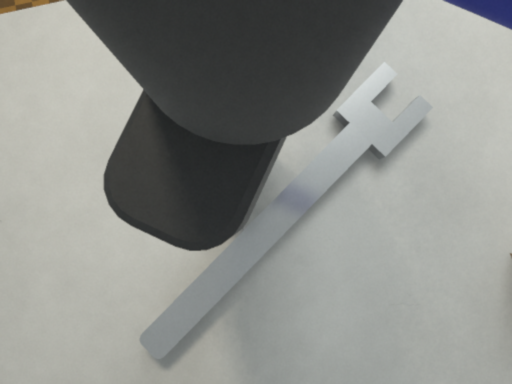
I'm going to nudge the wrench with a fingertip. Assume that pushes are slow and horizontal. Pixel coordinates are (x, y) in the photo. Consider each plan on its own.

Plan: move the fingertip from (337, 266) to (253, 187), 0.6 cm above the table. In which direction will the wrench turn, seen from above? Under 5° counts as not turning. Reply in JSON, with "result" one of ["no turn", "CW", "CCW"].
{"result": "CW"}

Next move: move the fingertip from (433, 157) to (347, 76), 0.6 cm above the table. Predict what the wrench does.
It slides, and turns counterclockwise by about 25° (seen from above).

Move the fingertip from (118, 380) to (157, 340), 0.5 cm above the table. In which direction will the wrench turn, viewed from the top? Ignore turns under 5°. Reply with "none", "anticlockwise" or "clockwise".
none

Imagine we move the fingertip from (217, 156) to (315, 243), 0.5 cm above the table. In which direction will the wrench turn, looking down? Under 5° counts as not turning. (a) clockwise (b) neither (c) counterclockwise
c

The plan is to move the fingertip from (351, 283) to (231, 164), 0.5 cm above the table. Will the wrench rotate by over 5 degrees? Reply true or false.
true

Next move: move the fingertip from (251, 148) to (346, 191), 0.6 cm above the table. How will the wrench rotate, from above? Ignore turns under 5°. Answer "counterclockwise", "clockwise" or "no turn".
clockwise
